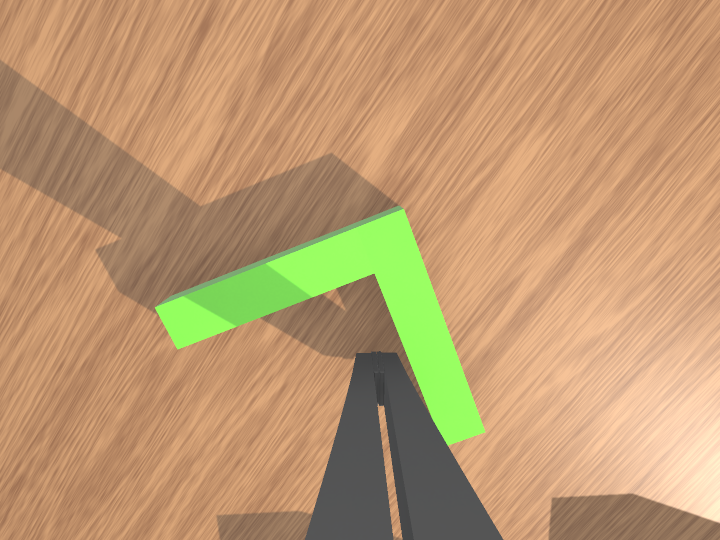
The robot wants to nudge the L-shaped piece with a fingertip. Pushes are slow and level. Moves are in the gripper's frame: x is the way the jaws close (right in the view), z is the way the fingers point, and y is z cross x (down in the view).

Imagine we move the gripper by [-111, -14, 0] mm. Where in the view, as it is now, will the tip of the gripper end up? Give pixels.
[83, 337]

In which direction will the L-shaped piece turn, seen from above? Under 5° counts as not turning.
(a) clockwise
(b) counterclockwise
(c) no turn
c

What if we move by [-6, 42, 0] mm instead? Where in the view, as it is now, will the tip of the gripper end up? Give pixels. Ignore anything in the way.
[360, 459]

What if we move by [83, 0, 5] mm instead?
[578, 358]

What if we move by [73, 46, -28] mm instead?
[582, 517]
